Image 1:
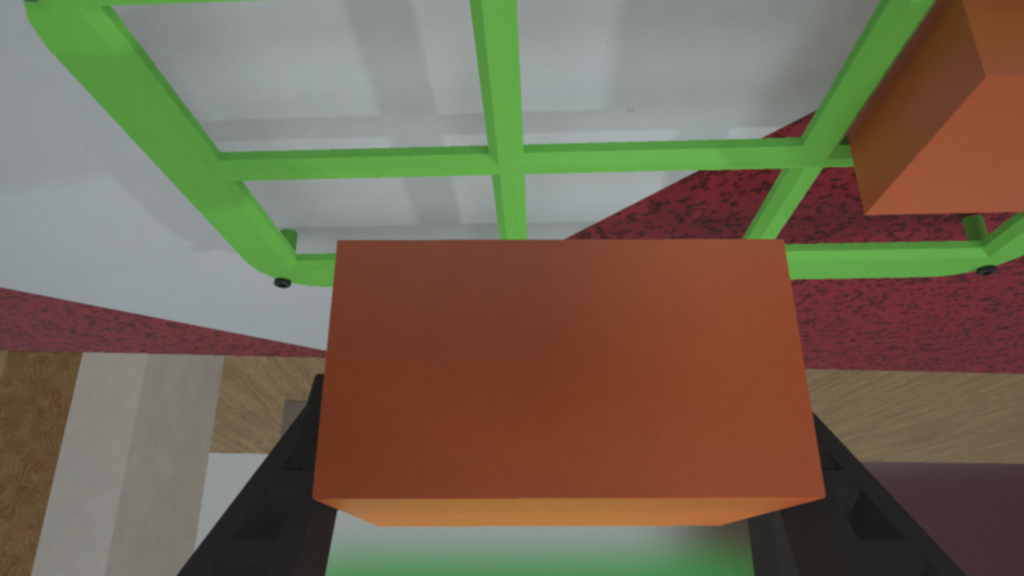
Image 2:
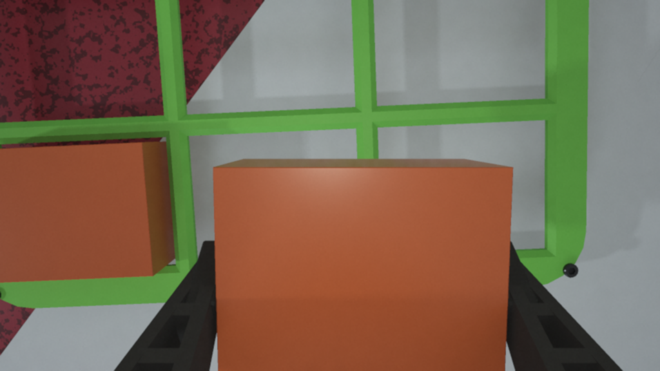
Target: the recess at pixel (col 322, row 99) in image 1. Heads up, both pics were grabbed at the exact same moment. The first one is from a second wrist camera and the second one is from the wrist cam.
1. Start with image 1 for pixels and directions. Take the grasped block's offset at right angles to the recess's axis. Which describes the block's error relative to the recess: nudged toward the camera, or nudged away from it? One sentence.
It's nudged toward the camera.

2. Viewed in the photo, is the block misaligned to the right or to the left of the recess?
Right

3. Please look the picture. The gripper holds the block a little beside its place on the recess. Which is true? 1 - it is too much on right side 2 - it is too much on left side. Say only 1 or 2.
1

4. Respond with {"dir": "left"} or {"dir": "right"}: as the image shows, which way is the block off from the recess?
{"dir": "right"}

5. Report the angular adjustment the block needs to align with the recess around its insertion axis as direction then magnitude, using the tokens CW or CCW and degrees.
CCW 3
